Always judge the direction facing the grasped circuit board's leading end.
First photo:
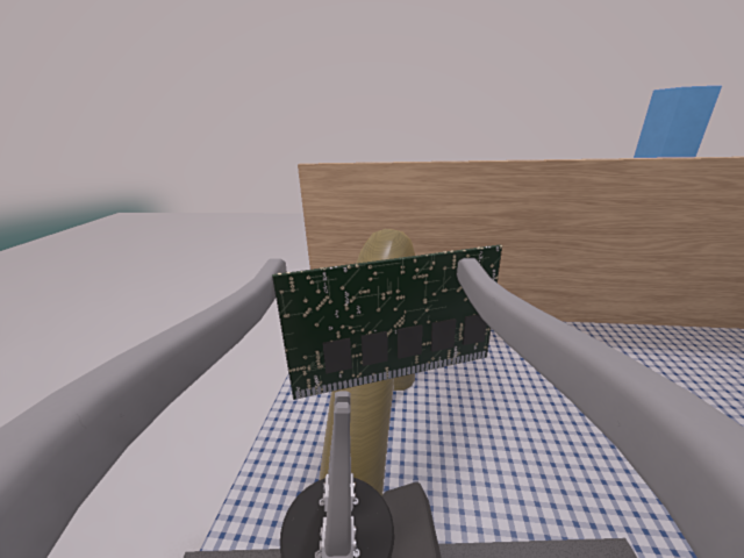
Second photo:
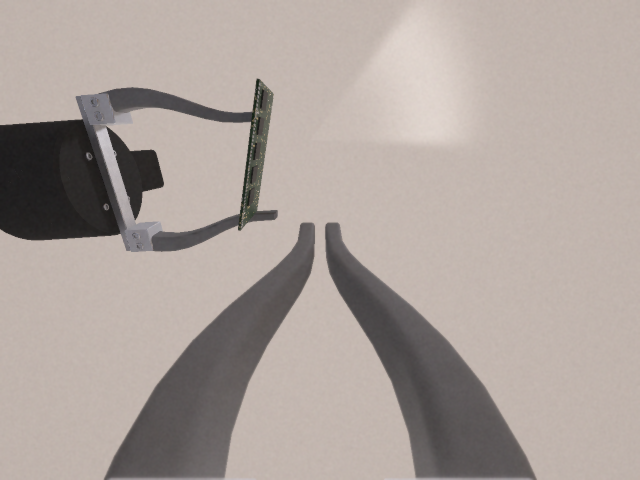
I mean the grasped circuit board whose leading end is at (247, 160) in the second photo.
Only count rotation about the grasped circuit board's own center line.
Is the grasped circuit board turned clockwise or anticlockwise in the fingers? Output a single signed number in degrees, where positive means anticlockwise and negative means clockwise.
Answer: -16
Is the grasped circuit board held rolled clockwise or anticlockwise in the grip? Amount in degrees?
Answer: clockwise, 16 degrees
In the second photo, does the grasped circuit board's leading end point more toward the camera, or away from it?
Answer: toward
